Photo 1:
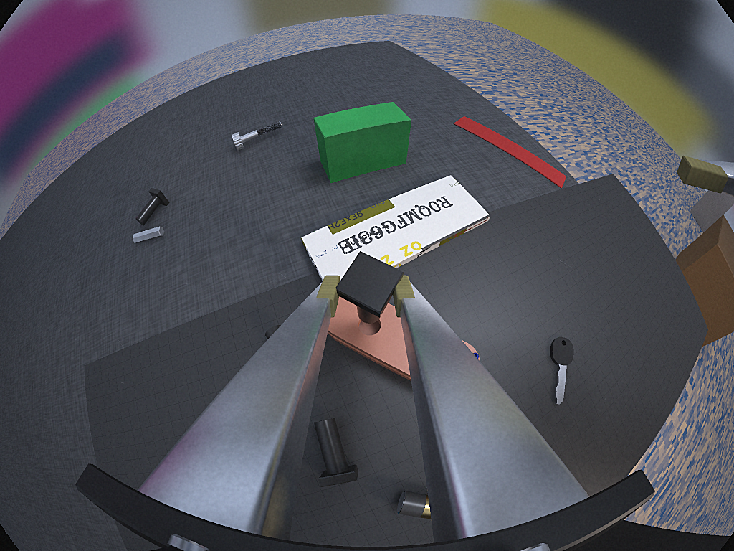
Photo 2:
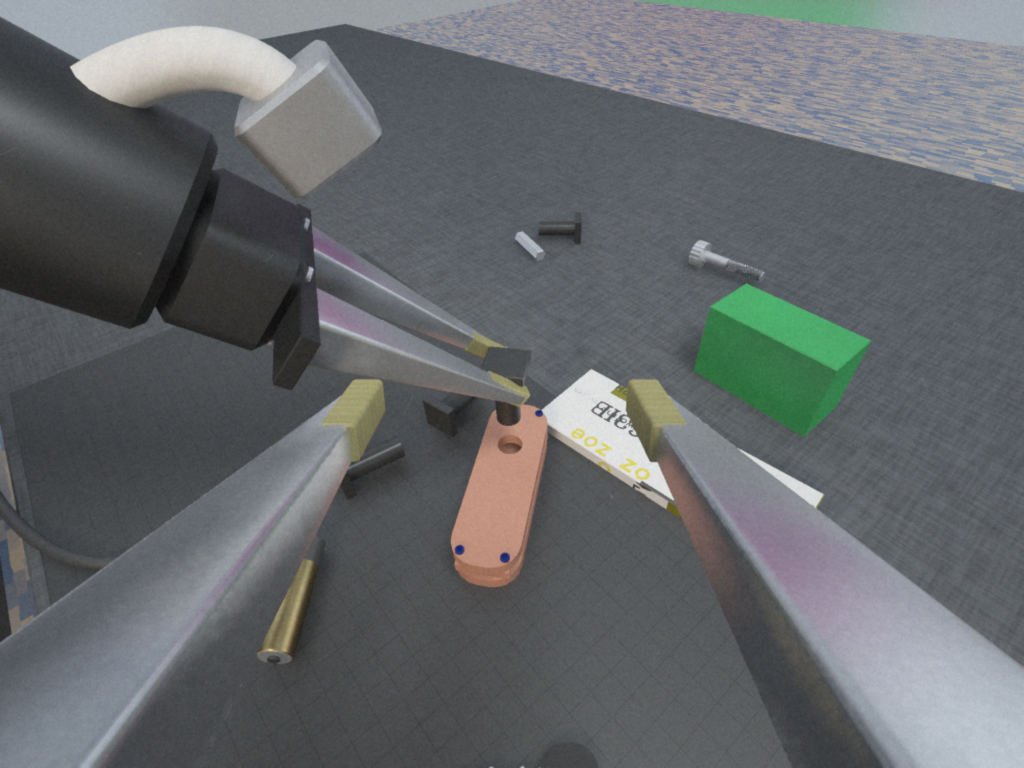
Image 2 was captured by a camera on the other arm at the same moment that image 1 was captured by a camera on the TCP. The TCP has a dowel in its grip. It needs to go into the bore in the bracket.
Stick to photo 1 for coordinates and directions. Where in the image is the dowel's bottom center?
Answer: x=369, y=311
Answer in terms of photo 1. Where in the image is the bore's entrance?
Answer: x=369, y=324
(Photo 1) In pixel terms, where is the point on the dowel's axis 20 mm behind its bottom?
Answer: x=369, y=295
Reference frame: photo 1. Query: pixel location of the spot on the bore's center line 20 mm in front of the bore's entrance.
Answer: x=369, y=312
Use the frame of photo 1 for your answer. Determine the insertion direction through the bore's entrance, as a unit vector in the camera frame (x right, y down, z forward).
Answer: [0.00, 0.45, 0.89]
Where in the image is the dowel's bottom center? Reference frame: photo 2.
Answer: x=508, y=416
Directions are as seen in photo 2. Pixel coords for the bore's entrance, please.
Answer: x=510, y=444
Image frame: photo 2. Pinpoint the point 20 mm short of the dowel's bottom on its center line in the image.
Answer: x=506, y=386
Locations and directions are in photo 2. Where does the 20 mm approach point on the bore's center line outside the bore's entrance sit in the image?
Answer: x=508, y=417
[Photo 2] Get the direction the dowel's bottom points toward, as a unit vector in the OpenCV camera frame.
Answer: [0.04, 0.73, 0.69]
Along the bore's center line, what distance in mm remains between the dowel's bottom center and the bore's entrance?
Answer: 20.0 mm
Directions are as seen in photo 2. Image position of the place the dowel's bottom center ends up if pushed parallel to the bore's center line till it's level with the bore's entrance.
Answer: x=510, y=444
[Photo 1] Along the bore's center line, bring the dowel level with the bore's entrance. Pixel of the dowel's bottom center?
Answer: x=369, y=324
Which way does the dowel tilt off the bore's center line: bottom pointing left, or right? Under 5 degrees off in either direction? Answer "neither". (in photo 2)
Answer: neither
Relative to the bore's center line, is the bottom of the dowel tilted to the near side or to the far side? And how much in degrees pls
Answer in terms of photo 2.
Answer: 0 degrees
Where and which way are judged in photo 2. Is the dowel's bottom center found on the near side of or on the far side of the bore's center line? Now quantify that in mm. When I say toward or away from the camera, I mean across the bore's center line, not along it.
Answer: Far side, 0.1 mm
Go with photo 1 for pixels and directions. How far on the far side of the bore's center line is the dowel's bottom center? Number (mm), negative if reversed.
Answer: 0.3
